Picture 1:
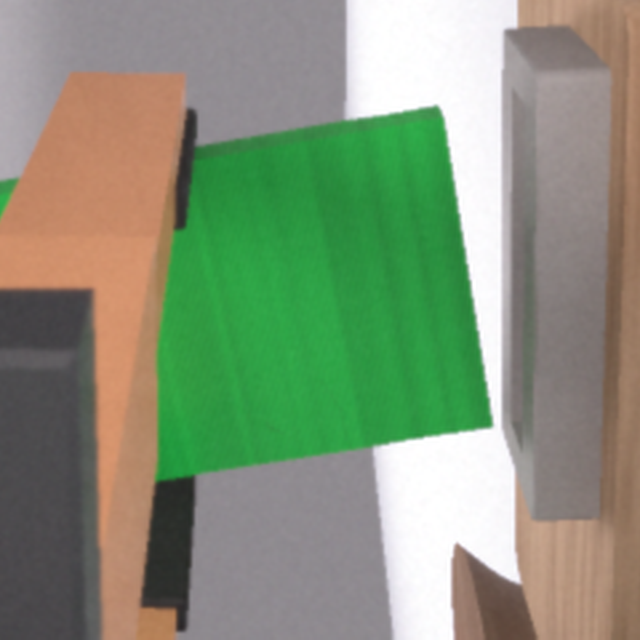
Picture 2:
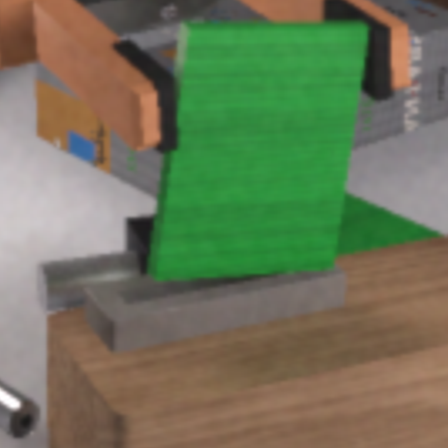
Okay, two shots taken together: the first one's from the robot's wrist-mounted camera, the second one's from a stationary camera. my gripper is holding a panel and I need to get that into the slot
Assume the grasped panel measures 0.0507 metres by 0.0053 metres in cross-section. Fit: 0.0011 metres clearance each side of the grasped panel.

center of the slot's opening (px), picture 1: (517, 273)
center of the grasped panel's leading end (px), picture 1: (467, 269)
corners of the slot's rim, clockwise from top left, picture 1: (511, 85), (524, 104), (522, 454), (510, 421)
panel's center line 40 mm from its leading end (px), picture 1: (201, 313)
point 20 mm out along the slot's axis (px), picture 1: (373, 280)
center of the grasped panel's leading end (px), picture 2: (242, 271)
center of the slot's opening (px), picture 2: (216, 279)
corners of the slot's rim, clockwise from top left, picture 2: (116, 292), (302, 256), (314, 267), (126, 304)
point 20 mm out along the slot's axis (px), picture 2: (217, 208)
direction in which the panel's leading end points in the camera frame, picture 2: [-0.14, 0.98, 0.17]
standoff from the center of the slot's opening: 5.4 mm
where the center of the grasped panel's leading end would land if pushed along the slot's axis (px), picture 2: (241, 290)
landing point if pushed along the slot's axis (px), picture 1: (504, 267)
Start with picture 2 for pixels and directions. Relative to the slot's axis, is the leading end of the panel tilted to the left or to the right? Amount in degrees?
left, 7°
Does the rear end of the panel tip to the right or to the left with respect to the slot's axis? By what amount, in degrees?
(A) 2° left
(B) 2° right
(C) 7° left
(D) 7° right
D
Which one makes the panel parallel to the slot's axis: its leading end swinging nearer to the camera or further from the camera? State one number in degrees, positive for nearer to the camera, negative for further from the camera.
-3
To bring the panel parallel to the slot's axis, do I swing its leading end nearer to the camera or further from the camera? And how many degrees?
further, 3°
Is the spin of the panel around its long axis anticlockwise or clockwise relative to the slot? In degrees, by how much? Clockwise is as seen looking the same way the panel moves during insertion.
0°
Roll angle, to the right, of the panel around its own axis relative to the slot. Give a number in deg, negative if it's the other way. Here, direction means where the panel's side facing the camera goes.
0
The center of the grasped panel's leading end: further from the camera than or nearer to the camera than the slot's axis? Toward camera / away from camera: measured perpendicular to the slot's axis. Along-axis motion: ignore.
nearer
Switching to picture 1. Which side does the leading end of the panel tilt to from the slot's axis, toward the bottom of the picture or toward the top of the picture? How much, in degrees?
up, 7°
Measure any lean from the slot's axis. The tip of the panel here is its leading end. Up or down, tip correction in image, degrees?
Down 7°
